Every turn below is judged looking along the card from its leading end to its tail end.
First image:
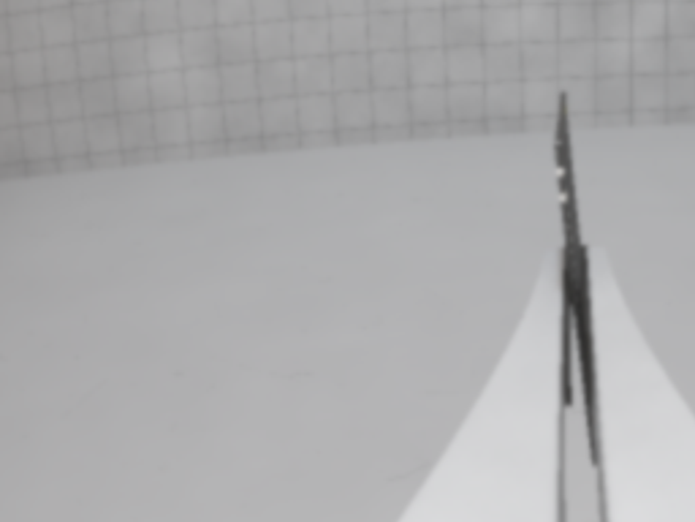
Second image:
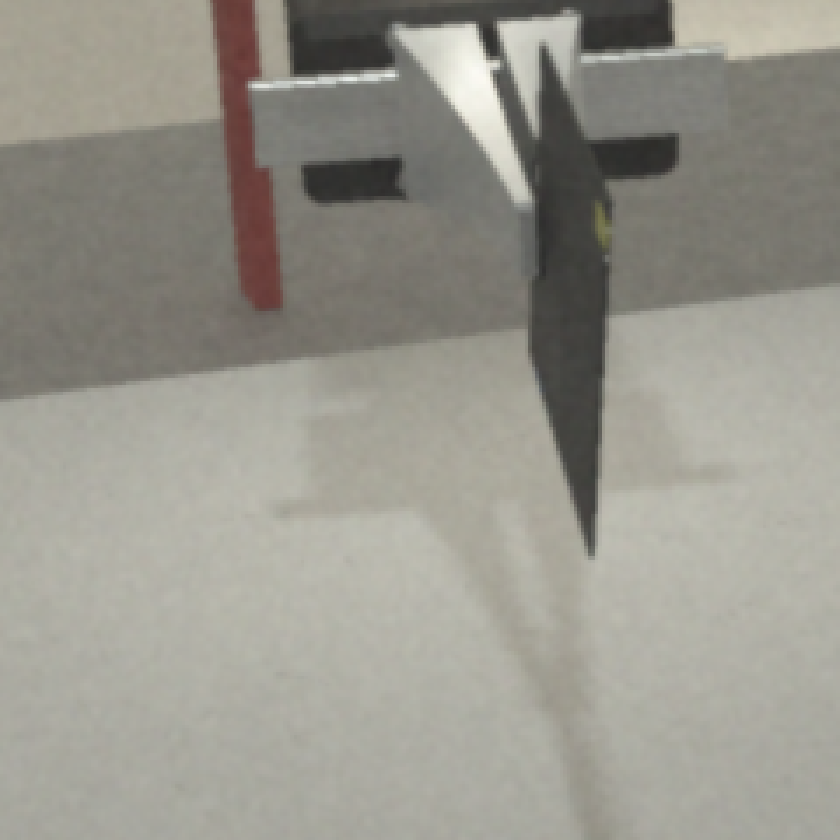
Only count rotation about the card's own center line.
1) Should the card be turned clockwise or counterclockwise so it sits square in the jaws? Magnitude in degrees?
Counterclockwise, 5 degrees
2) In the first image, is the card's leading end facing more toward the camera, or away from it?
Away
